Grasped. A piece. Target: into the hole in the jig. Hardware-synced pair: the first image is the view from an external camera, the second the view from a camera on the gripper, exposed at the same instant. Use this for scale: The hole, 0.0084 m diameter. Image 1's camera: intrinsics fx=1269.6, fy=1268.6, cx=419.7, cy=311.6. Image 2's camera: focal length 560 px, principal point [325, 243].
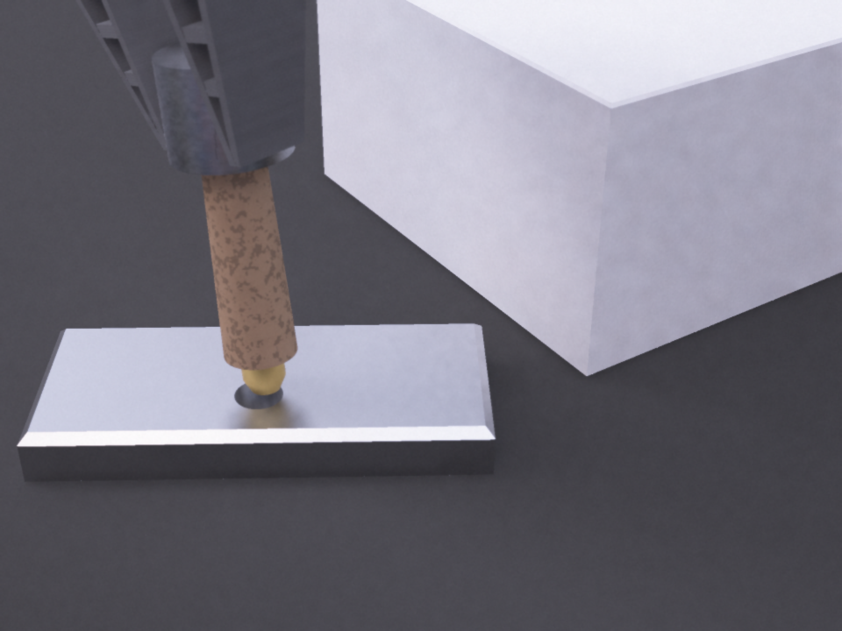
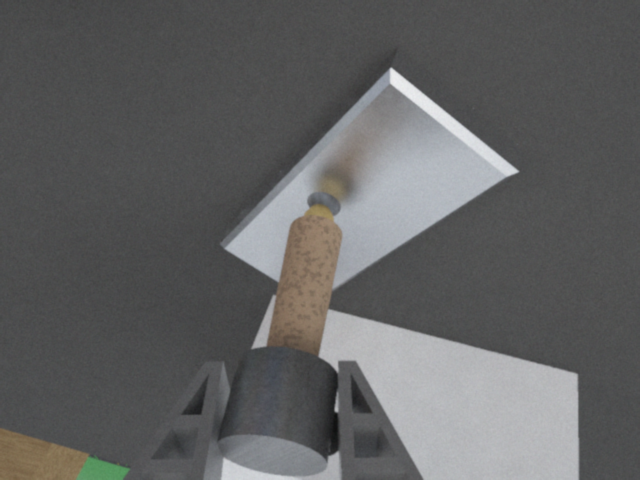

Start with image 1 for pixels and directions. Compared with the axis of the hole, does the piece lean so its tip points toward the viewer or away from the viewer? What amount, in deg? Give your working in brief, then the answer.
If it were straight, the piece would be seen about 54° from end-on
It's seen about 61° from end-on
Its tail end leans 61 - 54 = 7° away from the viewer, so its tip points toward the viewer
Final answer: 7° toward
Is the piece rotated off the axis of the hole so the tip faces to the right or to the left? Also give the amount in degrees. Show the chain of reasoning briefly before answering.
Tip at [266, 387]
30 mm back along its center line: [242, 225]
If it were straight, that would be at [254, 234]
The difference has a component of 10.6 px to the left
At about 6.35 px/mm, that's 10.6 / 6.35 = 1.7 mm
Its tail end leans asin(1.7 / 30) = 3° that way, so its tip points to the right
Final answer: 3° right
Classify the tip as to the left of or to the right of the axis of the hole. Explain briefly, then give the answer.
Tip at [266, 387], hole at [258, 394]
Gap along the axis ≈ 1.3 mm
Pushed straight in, it lands at [266, 393]
Its miss has a component of 7.8 px to the right
Scale that way ≈ 5.9 px/mm
Offset = 7.8 / 5.9 = 1.3 mm
Final answer: Right
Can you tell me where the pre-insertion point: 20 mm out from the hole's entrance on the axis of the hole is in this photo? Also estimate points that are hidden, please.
[250, 295]
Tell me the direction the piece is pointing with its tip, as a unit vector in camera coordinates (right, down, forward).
[0.07, 0.89, 0.45]
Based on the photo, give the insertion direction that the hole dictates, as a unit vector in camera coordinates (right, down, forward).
[0.00, 0.84, 0.54]
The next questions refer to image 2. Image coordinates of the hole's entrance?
[323, 204]
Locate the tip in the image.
[320, 211]
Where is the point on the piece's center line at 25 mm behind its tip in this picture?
[303, 297]
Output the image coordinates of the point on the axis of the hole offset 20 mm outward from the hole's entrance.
[298, 269]
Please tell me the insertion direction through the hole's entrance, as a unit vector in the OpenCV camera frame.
[0.27, -0.74, 0.62]
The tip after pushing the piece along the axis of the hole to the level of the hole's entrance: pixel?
[321, 207]
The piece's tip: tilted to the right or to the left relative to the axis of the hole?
Left
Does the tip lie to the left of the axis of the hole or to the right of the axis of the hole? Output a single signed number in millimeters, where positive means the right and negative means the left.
-0.2
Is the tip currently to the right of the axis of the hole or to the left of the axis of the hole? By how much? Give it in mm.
0.2 mm left
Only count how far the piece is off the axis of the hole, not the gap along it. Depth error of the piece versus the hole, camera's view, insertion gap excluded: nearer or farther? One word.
farther
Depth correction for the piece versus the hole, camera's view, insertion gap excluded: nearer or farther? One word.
nearer
